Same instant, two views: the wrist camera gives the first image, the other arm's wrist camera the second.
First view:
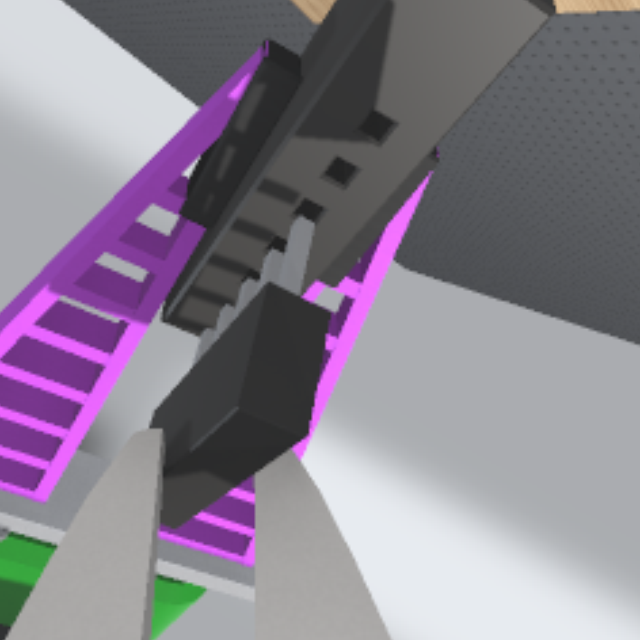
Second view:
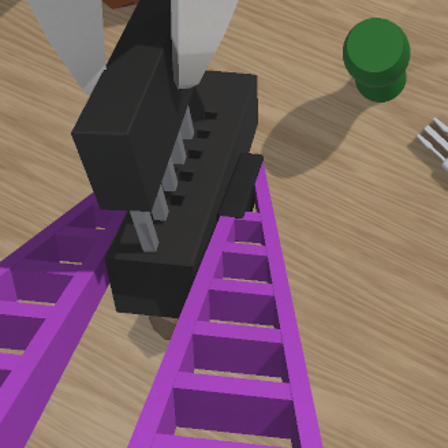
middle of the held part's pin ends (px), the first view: (251, 285)
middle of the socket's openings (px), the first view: (308, 213)
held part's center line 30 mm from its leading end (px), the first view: (208, 453)
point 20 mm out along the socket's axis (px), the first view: (301, 318)
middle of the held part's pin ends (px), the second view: (171, 186)
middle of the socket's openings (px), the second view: (193, 153)
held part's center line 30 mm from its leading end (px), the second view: (140, 72)
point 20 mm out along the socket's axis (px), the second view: (186, 78)
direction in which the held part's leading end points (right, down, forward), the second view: [0.01, 0.72, 0.70]
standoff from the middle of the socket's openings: 2.2 mm
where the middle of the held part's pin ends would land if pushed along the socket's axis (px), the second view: (172, 194)
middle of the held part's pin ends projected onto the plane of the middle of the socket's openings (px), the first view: (253, 274)
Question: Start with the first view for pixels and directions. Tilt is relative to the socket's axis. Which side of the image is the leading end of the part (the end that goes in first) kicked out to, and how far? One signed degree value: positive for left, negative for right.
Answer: -6.0°
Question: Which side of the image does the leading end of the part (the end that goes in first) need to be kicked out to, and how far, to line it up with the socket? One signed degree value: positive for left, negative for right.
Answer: 6.0°
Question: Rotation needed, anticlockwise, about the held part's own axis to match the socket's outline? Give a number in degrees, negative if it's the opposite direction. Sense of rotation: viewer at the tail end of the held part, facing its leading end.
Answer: -1.1
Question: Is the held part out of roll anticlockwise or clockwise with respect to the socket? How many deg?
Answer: anticlockwise, 1.1°
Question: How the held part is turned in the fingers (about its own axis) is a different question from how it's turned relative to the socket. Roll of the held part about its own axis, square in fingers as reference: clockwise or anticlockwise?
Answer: clockwise
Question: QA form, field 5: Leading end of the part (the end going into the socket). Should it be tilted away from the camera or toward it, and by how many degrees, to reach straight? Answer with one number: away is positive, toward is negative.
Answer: 4.7°
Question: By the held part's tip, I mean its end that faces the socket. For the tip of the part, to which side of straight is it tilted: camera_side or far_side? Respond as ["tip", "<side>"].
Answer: ["tip", "camera_side"]
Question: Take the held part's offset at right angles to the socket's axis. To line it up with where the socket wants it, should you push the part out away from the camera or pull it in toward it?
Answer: Pull in
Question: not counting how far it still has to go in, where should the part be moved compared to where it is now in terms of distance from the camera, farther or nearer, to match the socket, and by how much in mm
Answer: nearer, 13.1 mm
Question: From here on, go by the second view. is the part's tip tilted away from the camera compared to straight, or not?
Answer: yes
